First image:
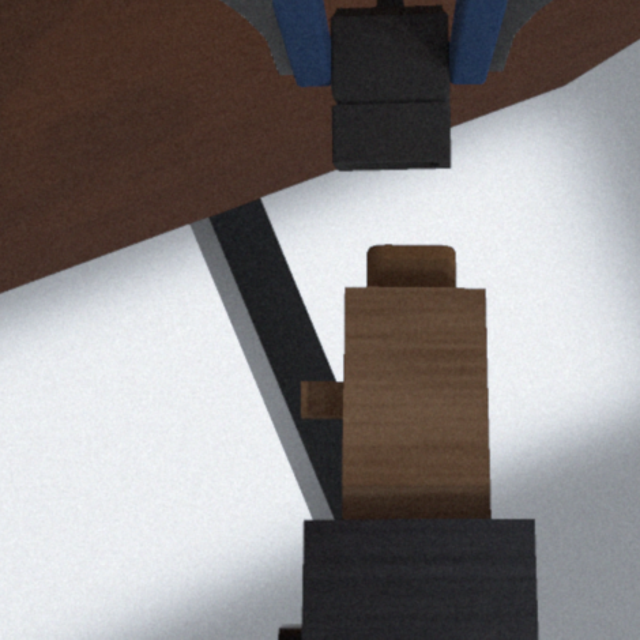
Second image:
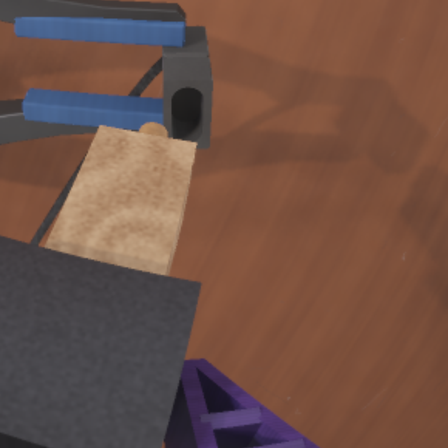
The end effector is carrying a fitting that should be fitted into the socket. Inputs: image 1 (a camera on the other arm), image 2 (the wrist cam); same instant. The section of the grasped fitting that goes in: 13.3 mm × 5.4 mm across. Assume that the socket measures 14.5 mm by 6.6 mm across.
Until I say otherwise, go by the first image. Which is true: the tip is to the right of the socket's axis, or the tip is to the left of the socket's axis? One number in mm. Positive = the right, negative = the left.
2.5

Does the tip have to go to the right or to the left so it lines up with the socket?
left

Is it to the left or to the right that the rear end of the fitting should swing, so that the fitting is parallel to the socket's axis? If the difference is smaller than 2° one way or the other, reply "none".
none

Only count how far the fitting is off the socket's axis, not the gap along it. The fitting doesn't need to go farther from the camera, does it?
Yes, it does.

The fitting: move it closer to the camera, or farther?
Farther

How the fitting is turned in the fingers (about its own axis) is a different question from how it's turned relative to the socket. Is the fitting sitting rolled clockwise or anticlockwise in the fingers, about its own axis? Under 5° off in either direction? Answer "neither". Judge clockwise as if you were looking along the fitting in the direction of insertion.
neither

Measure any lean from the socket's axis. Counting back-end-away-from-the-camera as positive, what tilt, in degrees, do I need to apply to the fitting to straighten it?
10 degrees

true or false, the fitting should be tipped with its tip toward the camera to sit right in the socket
true

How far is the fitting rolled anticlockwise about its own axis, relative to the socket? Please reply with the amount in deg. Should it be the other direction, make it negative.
-6

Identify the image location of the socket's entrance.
(393, 165)

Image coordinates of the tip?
(411, 248)

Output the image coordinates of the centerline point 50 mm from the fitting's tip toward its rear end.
(413, 601)

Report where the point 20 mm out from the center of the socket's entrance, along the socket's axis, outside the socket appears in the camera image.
(395, 294)

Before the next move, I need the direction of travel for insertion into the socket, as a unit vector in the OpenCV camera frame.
[-0.02, -1.00, 0.05]

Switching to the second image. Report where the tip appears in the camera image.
(152, 148)

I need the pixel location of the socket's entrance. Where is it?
(187, 116)

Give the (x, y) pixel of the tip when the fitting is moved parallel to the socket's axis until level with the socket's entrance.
(153, 106)

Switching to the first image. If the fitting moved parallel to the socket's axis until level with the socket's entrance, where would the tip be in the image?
(409, 158)

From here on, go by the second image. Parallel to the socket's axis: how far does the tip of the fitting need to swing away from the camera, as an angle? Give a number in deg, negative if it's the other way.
0
